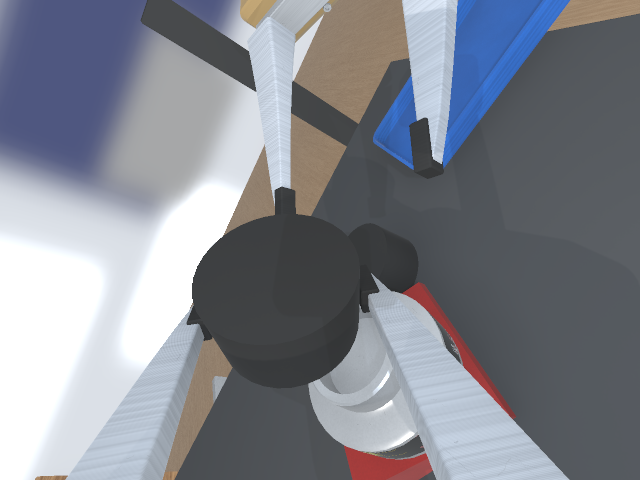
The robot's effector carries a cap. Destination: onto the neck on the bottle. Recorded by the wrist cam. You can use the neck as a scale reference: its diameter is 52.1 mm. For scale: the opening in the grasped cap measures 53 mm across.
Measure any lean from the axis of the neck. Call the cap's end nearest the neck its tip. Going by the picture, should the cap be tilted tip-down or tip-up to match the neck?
tip-up

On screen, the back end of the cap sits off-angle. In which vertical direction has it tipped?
Up

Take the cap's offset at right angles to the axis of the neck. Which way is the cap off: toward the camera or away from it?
Toward the camera, 1.8 mm.

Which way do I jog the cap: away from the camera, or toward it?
away

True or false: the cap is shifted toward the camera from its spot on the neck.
True

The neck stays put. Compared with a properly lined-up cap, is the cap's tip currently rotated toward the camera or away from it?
The tip is rotated 24° away from the camera.

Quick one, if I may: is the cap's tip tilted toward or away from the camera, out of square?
Away

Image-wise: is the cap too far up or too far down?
Too far down

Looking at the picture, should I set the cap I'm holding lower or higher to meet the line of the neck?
higher
